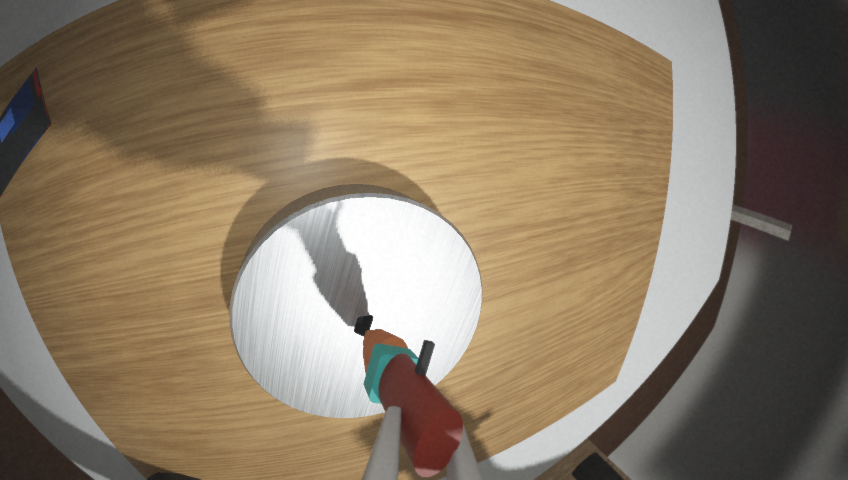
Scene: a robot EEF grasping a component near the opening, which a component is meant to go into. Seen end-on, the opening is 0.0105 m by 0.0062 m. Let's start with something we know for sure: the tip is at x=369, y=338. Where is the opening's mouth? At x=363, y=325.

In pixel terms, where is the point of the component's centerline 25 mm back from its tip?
x=383, y=361
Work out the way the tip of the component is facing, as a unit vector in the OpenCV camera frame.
[-0.35, -0.03, 0.94]
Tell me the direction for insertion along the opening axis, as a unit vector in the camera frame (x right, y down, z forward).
[-0.39, -0.30, 0.87]
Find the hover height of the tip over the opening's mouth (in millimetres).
5.5 mm
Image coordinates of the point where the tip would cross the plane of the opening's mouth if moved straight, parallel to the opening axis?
x=366, y=331
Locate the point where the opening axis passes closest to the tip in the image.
x=366, y=332
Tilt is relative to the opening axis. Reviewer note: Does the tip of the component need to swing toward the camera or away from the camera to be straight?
The tip needs to swing 16.0° toward the camera.
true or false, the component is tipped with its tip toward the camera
false
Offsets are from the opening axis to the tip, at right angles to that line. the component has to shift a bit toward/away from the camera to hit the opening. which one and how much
toward, 3.5 mm
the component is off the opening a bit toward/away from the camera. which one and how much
away, 3.5 mm
